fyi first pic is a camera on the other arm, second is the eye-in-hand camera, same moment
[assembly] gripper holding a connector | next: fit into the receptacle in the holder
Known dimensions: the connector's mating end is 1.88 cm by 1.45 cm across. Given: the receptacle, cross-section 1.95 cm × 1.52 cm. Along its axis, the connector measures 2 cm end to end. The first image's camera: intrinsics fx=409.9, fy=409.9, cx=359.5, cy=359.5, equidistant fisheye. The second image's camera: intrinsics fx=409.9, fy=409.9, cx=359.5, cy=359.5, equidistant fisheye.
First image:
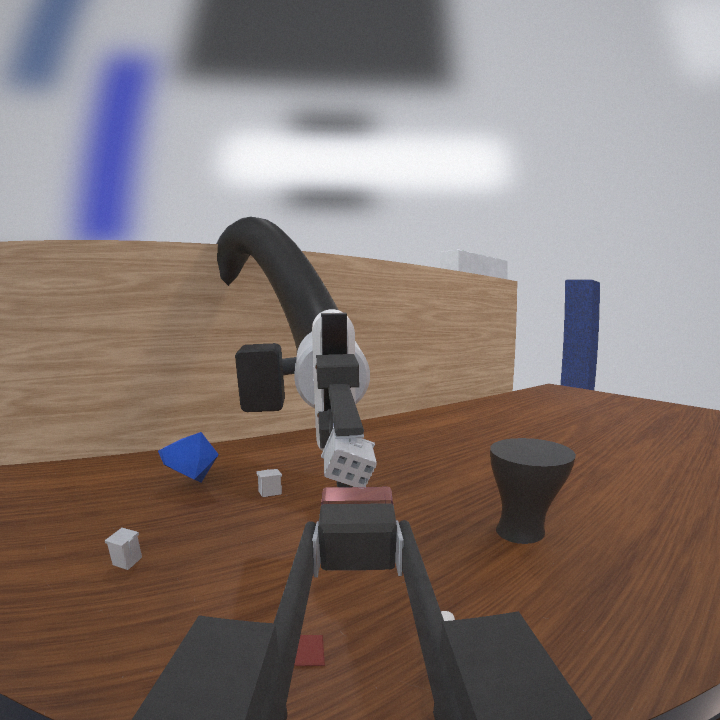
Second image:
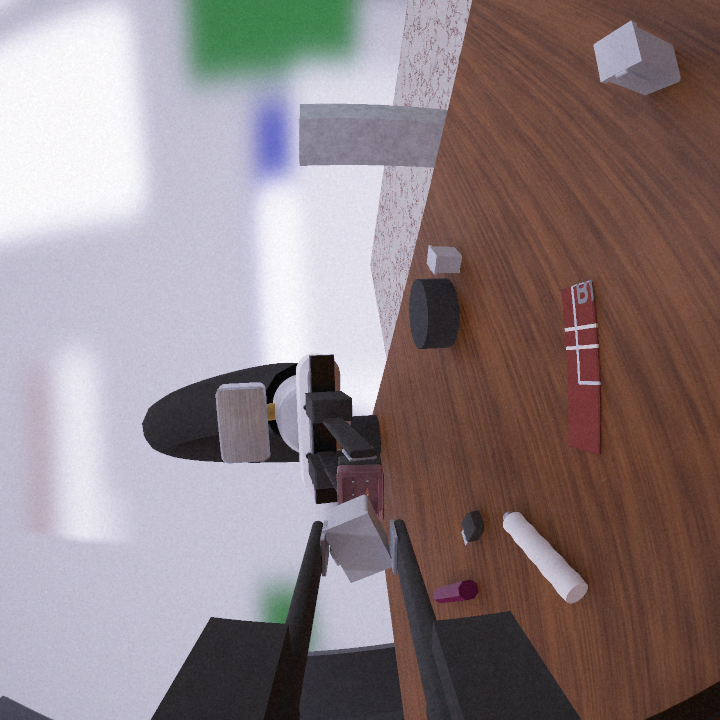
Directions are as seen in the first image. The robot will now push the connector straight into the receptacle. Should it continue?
No. Tilt the connector's tail end 4 degrees to the right, pivoting on its leading end. Roll it 24 degrees clockwise, as seen from its tail end. Shift the connector 2.7 mm to the right and 1.1 mm away from the viewer. Then push it straight in.

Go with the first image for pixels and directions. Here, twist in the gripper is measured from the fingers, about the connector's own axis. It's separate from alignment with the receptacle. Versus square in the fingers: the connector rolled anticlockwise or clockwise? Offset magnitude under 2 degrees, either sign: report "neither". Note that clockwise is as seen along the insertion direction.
anticlockwise

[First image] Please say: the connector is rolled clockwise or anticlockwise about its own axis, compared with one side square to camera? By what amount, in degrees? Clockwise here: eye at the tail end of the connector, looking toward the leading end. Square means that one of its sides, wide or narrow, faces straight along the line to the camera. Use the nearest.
29 degrees anticlockwise
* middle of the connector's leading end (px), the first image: [350, 469]
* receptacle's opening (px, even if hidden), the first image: [357, 509]
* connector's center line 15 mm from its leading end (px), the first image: [348, 454]
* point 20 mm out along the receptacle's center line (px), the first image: [356, 481]
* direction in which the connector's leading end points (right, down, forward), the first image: [0.08, 0.22, -0.97]
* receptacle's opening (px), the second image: [360, 498]
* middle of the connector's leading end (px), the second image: [358, 523]
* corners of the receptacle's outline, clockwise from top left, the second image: [341, 477], [378, 476], [378, 518], [343, 519]
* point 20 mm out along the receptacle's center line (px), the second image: [361, 520]
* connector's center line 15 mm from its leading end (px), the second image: [358, 542]
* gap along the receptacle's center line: 27.9 mm
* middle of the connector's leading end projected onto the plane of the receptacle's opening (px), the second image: [357, 492]
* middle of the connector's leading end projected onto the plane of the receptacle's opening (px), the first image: [349, 506]
